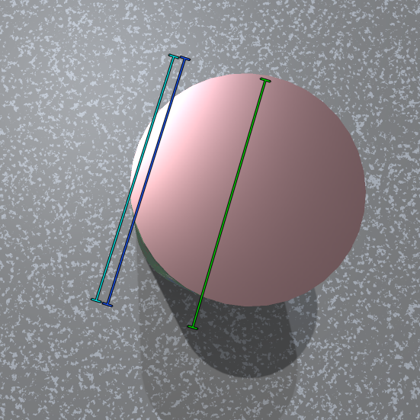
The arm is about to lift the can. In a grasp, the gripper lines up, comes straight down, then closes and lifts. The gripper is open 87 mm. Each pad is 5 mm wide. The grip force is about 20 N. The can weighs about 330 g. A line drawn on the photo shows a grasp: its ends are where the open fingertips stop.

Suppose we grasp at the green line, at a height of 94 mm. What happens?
It's held firmly, and lifts cleanly.
